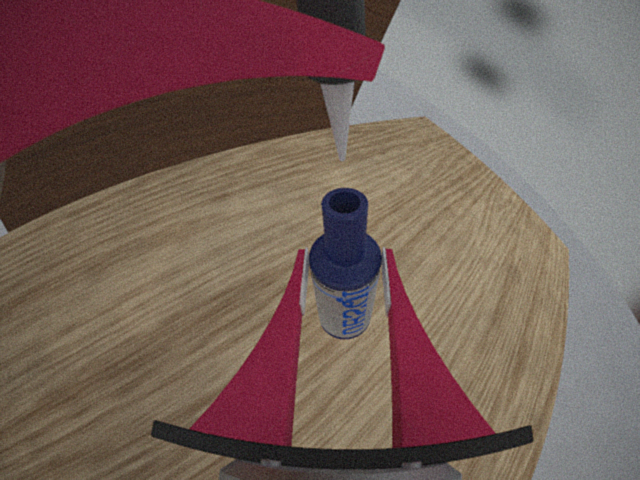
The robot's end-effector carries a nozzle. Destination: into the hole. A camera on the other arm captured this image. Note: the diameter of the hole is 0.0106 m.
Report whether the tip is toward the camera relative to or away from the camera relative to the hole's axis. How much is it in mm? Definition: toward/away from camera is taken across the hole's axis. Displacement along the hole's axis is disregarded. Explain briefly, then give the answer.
Tip at (342, 159), hole at (344, 202)
Gap along the axis ≈ 18.0 mm
Pushed straight in, it lands at (343, 203)
Its miss has a component of 1.1 px toward the camera
Scale that way ≈ 2.09 px/mm
Offset = 1.1 / 2.09 = 0.5 mm
So: Toward, 0.5 mm
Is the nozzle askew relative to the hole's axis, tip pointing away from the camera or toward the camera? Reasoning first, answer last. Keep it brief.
If it were straight, the nozzle would be seen about 54° from end-on
It's seen about 53° from end-on
Its rear end leans 54 - 53 = 1° toward the camera, so its tip points away from the camera
So: Away
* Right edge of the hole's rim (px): (360, 202)
